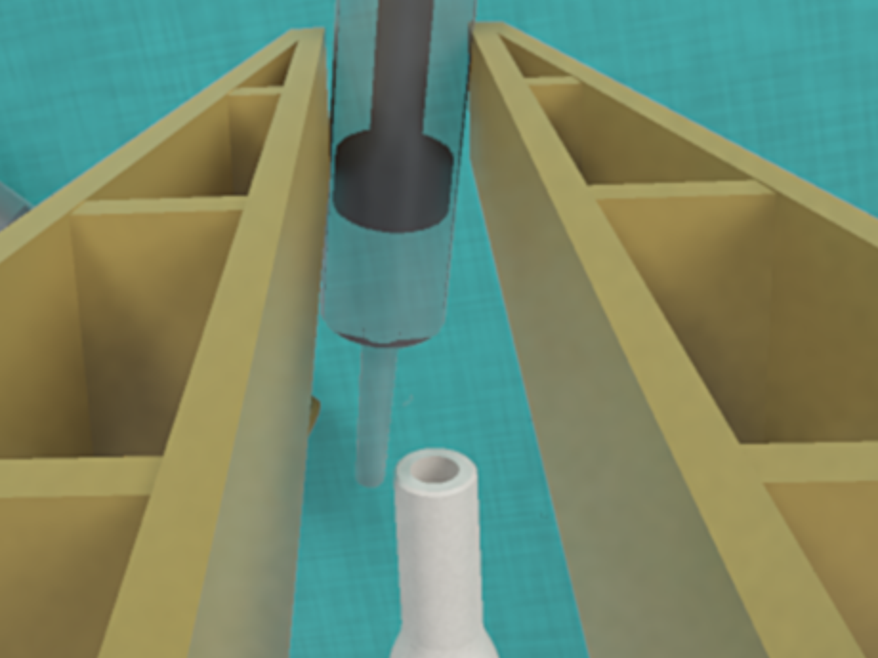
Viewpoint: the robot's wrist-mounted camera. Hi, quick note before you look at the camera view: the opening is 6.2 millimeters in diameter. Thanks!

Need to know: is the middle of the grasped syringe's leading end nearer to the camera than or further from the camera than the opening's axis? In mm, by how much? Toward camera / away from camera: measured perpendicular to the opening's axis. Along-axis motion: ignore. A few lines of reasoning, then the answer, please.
Tip at [369, 477], opening at [434, 469]
Gap along the axis ≈ 0.9 mm
Pushed straight in, it lands at [370, 483]
Its miss has a component of 11.1 px nearer to the camera
Scale that way ≈ 4.56 px/mm
Offset = 11.1 / 4.56 = 2.4 mm
So: Nearer, 2.4 mm
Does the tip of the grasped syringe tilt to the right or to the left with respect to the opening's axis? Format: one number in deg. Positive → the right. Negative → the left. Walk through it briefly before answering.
Tip at [369, 477]
50 mm back along its center line: [397, 114]
If it were straight, that would be at [344, 89]
The difference has a component of 51.8 px to the right
At about 9.11 px/mm, that's 51.8 / 9.11 = 5.7 mm
Its rear end leans asin(5.7 / 50) = 7° that way, so its tip points to the left
So: -7
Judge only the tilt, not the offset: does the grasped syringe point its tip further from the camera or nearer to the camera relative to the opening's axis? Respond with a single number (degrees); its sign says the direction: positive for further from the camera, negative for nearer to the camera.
+9
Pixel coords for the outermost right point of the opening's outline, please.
[459, 468]
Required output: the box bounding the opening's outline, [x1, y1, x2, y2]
[410, 456, 459, 483]
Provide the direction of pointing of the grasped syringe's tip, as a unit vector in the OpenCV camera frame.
[-0.04, 0.91, 0.42]
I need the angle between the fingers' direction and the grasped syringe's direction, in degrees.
80°
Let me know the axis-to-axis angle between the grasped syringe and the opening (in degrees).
11°
